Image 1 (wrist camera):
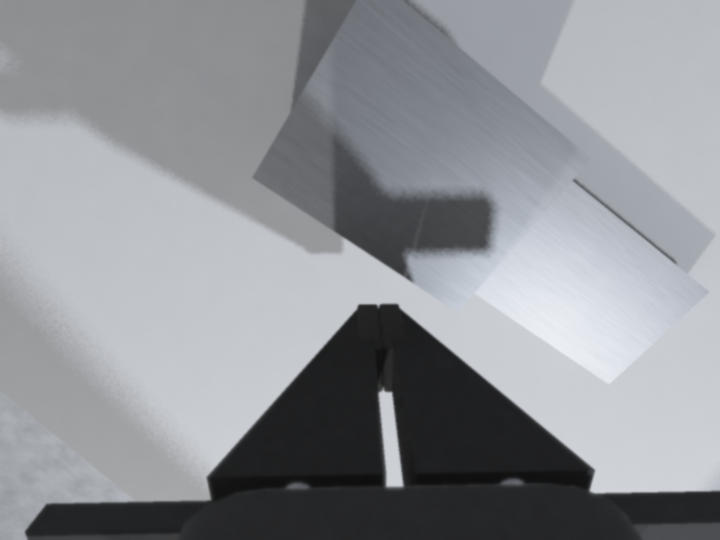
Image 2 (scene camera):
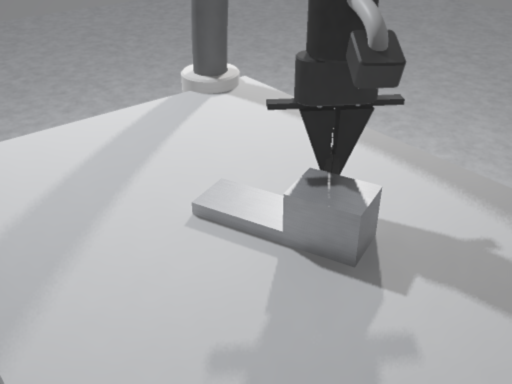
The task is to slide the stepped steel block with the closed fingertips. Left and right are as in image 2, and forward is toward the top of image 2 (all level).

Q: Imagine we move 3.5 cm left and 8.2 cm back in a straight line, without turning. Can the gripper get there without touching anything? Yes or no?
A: No
